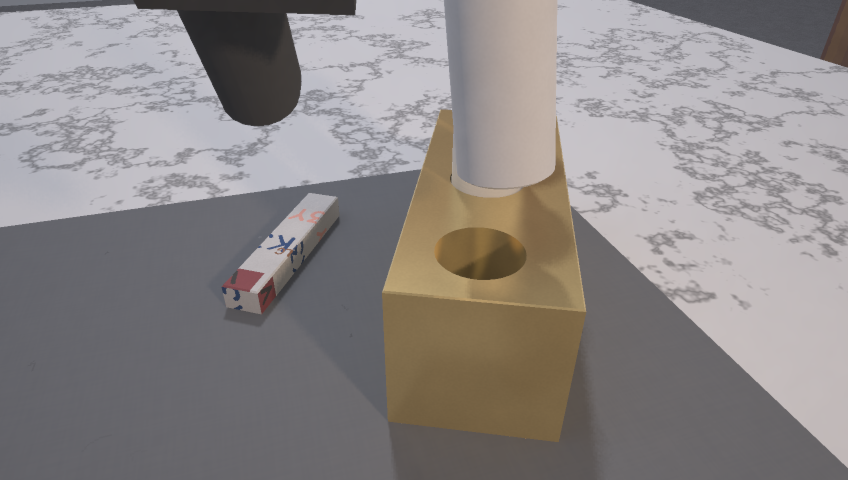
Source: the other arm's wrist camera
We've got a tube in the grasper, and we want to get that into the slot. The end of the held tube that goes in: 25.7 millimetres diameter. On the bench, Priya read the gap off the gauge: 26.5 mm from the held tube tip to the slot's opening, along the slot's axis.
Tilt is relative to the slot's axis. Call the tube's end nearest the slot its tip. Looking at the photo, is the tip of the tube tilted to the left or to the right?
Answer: To the right.
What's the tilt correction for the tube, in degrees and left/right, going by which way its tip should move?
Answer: 6.5° left
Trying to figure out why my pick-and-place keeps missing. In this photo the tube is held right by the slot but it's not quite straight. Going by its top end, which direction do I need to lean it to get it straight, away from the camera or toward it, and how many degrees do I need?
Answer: Toward the camera, 3.7°
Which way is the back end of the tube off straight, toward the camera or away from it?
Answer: Away from the camera, by 3.7°.
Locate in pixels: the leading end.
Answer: (505, 171)
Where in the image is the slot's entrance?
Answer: (480, 251)
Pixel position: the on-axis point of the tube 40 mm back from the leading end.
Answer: (500, 11)
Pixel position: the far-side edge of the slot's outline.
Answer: (482, 227)
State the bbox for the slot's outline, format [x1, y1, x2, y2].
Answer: [434, 227, 526, 280]
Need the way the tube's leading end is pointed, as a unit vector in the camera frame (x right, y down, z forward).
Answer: [0.10, 0.87, 0.48]
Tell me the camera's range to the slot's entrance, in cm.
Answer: 16.7 cm
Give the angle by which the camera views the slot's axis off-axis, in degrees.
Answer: 55.4°
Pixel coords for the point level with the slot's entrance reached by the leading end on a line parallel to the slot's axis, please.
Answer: (497, 253)
